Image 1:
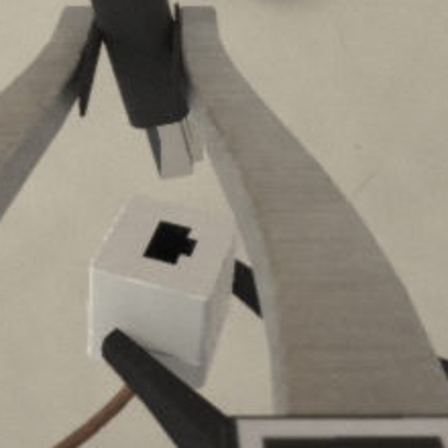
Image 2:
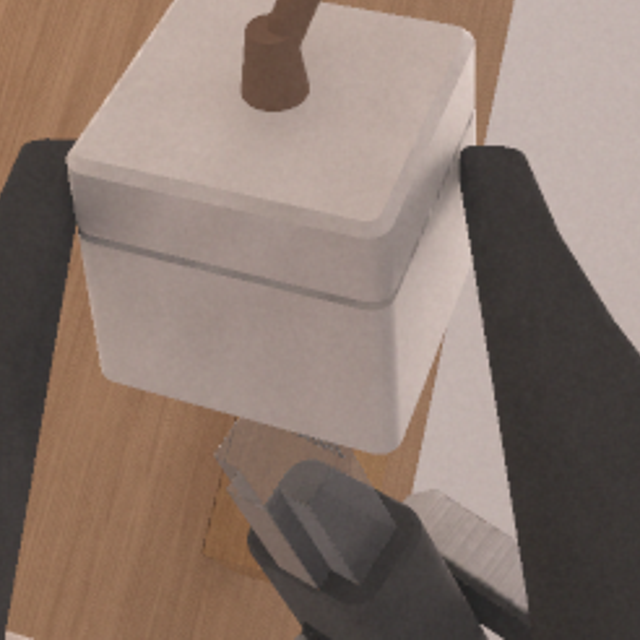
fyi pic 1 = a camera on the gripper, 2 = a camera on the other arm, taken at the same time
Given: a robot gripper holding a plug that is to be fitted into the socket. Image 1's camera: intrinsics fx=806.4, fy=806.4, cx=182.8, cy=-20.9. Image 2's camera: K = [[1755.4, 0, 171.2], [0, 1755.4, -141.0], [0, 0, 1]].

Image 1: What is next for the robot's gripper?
Swing the plug's back end 15° right and 9° to the far side, pivoting on its tip. Turn it 17° clockwise, as seen from its back end. Shift the plug 0.7 mm left and 2.5 mm to the near side. Then slide it straight in.
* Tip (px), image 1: (177, 158)
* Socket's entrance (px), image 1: (167, 241)
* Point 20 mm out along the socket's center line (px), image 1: (173, 160)
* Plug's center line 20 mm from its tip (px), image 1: (154, 80)
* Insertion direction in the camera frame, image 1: [-0.06, 0.93, 0.37]
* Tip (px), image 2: (279, 449)
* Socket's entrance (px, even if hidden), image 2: (293, 307)
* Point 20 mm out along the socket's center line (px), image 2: (307, 463)
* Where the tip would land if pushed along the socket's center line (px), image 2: (265, 301)
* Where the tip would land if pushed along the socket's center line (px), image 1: (171, 234)
